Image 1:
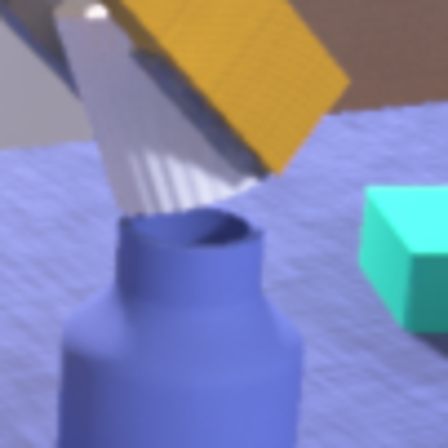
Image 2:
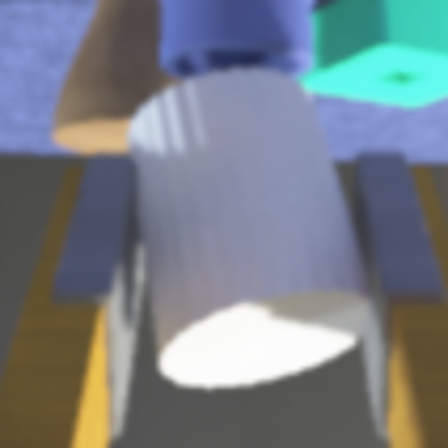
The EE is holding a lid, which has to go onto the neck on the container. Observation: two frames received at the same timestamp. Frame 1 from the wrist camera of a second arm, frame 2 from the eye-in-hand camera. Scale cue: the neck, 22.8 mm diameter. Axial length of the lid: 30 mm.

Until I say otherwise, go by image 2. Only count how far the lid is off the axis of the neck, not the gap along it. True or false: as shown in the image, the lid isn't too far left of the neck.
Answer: False
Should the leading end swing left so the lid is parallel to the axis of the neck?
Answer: No
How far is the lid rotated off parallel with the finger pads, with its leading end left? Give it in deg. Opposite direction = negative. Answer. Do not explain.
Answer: +12
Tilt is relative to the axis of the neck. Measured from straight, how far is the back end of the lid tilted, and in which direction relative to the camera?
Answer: 17°, toward the camera
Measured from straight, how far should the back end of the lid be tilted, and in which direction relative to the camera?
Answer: 17°, away from the camera
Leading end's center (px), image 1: (202, 176)
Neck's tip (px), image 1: (191, 224)
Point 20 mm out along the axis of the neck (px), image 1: (200, 97)
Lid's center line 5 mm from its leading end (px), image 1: (193, 146)
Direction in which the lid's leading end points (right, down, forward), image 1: [0.29, 0.89, 0.36]
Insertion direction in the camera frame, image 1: [-0.06, 0.92, 0.38]
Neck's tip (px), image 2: (237, 67)
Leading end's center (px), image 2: (221, 123)
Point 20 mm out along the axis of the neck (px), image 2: (237, 208)
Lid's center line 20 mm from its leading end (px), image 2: (251, 258)
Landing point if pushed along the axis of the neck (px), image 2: (221, 66)
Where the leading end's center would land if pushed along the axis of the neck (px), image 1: (198, 228)
